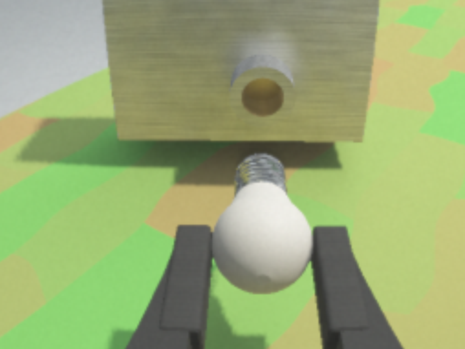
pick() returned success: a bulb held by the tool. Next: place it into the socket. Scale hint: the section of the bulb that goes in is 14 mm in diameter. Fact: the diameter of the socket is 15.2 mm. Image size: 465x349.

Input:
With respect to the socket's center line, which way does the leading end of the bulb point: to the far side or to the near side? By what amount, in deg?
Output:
0 degrees
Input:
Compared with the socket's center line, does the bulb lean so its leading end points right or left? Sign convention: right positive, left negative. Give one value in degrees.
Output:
0
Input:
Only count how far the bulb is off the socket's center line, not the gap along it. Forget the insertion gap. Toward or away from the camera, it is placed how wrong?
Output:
Too far away from the camera
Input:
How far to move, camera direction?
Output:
3.1 mm toward the camera.
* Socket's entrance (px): (262, 97)
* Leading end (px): (260, 174)
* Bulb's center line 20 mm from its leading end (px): (261, 219)
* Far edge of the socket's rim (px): (263, 116)
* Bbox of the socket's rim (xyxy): [241, 78, 283, 116]
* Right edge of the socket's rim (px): (284, 97)
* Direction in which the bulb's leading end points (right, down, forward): [-0.01, -0.50, 0.87]
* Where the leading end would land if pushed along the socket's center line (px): (258, 105)
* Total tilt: 0 degrees
